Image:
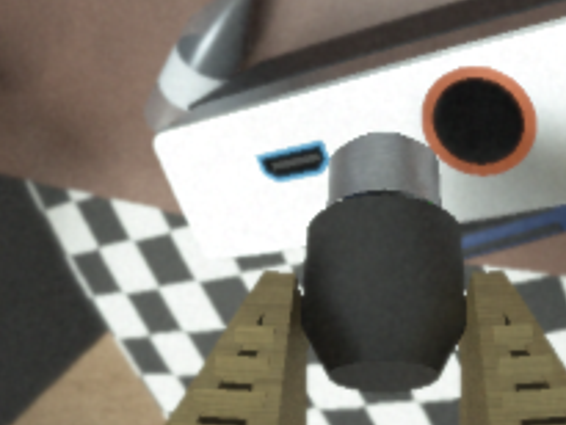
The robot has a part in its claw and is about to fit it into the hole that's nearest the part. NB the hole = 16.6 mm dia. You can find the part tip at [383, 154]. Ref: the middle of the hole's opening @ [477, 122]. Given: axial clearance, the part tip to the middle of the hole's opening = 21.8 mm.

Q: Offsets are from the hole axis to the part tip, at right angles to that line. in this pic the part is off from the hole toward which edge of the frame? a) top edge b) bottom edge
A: a
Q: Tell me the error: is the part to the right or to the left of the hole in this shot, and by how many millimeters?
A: To the left, 10 millimeters
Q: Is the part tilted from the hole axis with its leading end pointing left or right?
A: Left
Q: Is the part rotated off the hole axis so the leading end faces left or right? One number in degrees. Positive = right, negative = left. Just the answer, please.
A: -16
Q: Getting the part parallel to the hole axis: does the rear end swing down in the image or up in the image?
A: Up
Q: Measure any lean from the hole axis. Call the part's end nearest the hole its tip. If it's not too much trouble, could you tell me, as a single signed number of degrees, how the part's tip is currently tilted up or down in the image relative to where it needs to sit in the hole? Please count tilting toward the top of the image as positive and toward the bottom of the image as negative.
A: +29°
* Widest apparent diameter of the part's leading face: 76 px
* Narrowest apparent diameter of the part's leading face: 44 px
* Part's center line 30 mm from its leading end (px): [383, 345]
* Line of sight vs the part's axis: 54°
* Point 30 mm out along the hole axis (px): [435, 201]
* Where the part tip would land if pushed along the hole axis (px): [422, 104]
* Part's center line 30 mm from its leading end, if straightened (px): [299, 260]
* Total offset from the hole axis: 10 mm
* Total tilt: 34°
